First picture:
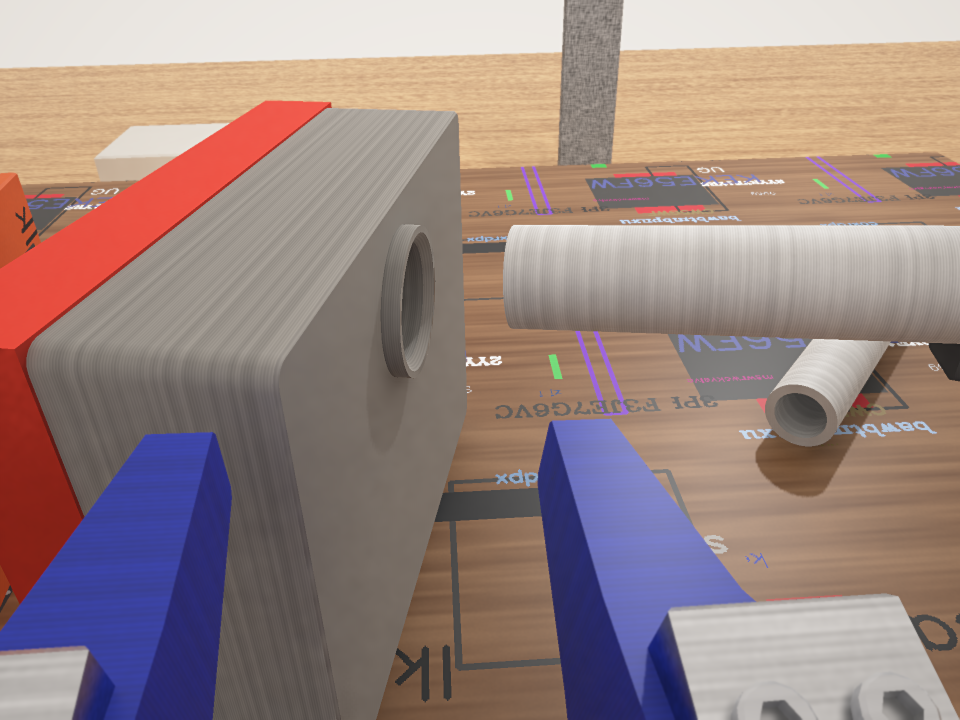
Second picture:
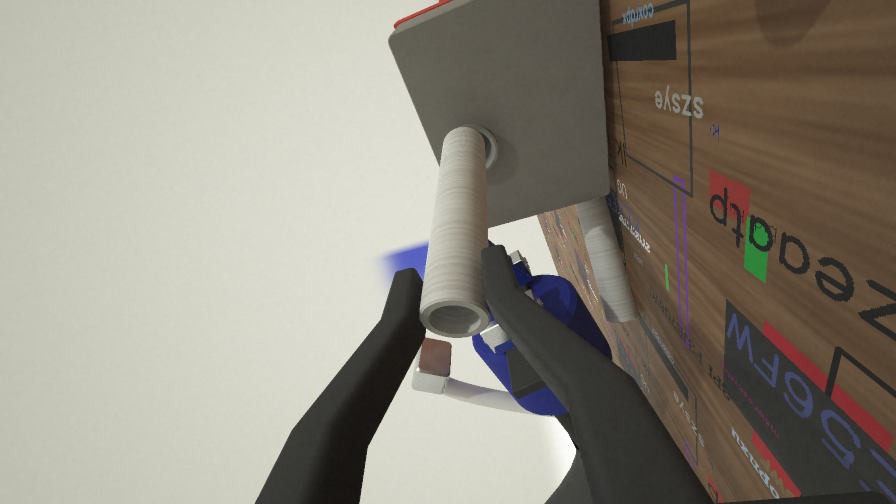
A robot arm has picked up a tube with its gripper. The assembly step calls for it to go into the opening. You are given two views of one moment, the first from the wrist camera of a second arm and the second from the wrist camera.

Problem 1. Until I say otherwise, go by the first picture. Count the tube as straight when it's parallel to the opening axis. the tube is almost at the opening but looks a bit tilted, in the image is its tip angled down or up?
its tip is angled down.

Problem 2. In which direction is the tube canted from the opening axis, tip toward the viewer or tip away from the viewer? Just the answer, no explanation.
away

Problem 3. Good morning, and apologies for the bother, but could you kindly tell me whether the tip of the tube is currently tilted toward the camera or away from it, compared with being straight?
Away

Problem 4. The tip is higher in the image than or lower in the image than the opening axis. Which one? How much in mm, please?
higher, 6 mm

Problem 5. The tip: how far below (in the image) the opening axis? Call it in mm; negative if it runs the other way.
-6

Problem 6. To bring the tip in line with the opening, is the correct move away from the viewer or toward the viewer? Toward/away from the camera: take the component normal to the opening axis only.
toward

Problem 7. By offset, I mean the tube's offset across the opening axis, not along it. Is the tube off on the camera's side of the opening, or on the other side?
the other side

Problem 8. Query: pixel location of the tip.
[513, 277]

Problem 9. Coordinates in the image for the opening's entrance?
[419, 302]

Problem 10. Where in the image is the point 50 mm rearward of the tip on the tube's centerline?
[791, 282]

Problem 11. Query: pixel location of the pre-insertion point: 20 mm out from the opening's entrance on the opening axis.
[527, 309]

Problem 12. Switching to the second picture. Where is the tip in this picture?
[463, 147]

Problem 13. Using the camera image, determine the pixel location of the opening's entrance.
[471, 152]

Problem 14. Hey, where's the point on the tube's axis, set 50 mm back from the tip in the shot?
[460, 216]

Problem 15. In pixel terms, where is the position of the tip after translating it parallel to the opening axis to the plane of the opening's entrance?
[463, 133]

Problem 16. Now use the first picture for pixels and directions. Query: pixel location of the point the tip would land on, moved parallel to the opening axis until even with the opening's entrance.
[431, 272]
